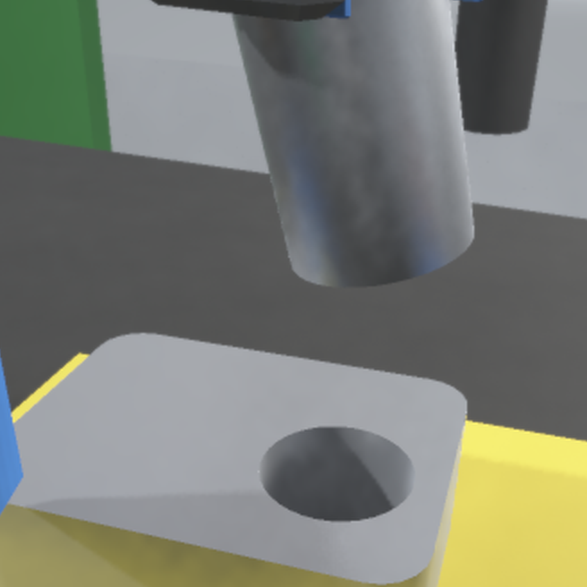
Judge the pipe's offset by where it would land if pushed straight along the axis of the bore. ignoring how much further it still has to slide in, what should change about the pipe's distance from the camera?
make it farther

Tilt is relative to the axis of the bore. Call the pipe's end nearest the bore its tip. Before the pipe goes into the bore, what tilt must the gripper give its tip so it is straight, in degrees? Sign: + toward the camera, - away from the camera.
+2°

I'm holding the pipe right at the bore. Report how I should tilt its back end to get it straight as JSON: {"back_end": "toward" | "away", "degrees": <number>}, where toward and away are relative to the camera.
{"back_end": "away", "degrees": 2}

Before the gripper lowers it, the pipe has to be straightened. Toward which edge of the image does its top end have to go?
Right

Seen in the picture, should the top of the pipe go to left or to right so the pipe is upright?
right

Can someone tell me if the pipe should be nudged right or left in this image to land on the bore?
It should be nudged left.

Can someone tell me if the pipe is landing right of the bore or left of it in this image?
It's landing right of it.
